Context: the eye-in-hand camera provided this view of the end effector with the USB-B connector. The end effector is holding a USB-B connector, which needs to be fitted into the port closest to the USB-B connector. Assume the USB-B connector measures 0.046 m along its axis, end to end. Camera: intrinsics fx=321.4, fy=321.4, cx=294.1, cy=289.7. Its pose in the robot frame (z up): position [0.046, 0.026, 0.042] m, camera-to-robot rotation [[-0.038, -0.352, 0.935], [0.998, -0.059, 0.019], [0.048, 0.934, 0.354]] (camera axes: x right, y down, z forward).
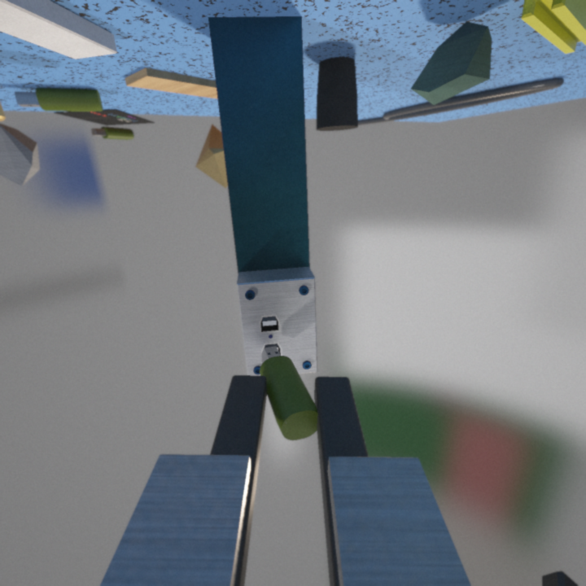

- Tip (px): [270, 353]
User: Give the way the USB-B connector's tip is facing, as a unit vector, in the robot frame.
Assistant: [0.97, -0.26, -0.02]
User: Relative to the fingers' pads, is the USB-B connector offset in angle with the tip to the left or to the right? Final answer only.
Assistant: Left
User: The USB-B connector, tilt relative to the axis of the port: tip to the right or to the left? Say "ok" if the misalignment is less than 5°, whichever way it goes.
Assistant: Left
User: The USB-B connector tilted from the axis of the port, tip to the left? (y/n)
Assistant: Yes
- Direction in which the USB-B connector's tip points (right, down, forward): [-0.30, -0.35, 0.89]
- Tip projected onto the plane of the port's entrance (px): [269, 345]
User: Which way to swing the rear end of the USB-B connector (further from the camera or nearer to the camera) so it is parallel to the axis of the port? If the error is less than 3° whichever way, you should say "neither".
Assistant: neither
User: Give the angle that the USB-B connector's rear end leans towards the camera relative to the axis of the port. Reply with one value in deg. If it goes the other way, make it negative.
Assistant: -1
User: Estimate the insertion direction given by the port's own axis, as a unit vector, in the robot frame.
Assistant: [1.00, -0.07, 0.00]
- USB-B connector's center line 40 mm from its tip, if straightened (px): [274, 414]
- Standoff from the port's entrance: 7.1 mm
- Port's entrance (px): [271, 350]
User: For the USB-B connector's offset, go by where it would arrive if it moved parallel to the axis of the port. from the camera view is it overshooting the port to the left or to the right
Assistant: to the left
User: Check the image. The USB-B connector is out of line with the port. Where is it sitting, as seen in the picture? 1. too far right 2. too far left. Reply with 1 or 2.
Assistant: 2
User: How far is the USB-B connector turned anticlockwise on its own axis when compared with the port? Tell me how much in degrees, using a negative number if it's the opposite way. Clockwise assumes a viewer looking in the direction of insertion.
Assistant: -4
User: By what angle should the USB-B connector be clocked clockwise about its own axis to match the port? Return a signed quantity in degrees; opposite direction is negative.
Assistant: -4
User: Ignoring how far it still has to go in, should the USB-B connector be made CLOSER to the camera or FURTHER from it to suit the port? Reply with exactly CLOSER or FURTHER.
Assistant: FURTHER
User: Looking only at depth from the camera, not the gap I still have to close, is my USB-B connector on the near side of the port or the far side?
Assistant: It's on the near side.
